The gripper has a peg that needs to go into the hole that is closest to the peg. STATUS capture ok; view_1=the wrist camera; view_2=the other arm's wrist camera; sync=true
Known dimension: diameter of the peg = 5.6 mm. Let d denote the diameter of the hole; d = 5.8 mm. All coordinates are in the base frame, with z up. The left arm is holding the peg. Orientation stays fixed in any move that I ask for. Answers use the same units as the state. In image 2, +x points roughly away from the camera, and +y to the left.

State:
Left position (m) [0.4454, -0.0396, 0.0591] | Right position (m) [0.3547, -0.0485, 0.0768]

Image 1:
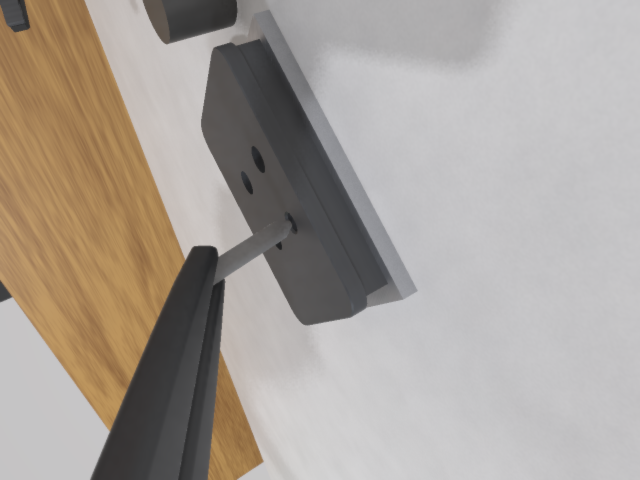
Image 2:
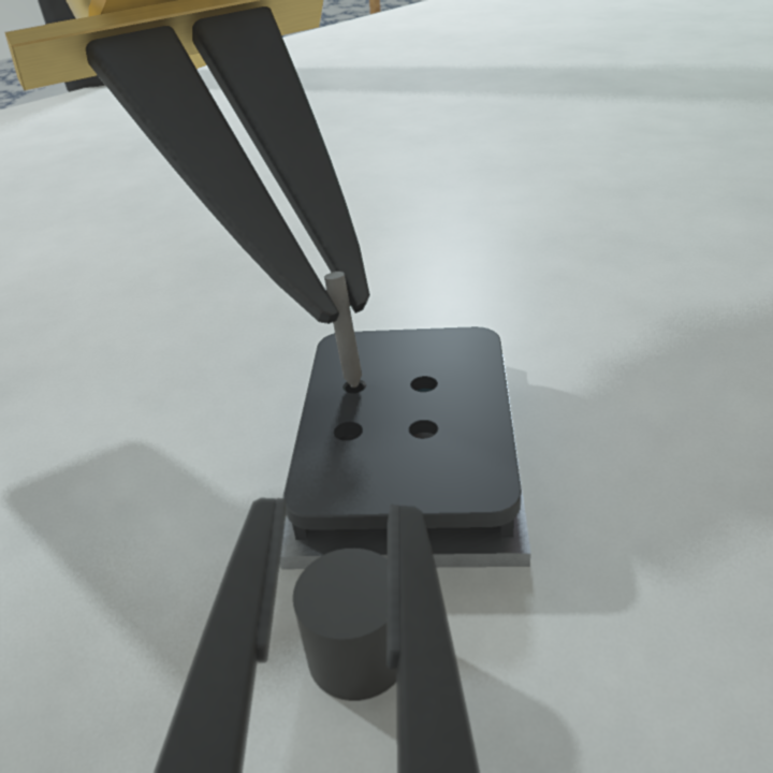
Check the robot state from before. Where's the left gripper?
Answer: [0.4454, -0.0396, 0.0591]
